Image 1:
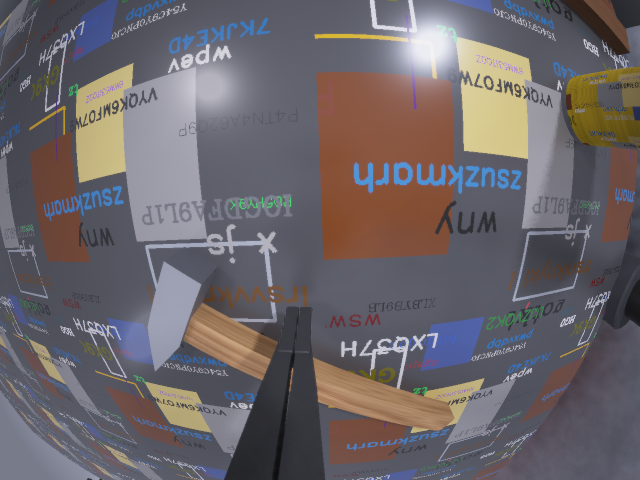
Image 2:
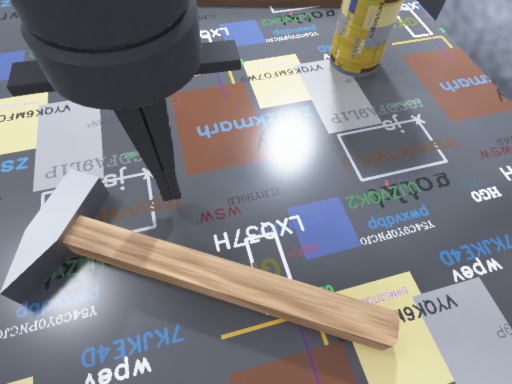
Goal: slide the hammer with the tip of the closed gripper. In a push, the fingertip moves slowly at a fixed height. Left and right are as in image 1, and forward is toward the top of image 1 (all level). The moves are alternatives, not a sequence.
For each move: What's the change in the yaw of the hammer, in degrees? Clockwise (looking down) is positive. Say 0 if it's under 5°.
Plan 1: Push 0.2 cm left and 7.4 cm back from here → 20
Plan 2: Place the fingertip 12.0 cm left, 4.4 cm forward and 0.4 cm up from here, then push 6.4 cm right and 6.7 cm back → 0
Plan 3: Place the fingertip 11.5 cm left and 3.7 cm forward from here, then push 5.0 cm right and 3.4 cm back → 15
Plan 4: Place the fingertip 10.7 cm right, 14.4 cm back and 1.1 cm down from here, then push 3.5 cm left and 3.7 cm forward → 0
